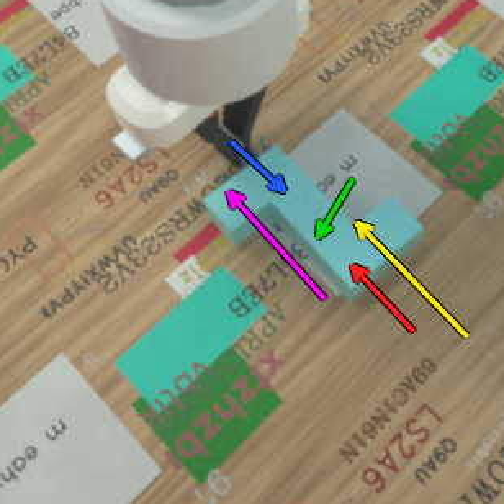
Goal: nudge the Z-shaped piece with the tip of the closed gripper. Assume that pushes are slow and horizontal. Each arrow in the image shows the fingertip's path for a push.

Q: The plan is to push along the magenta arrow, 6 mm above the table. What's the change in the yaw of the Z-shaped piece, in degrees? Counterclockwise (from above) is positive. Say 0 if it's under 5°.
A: -18
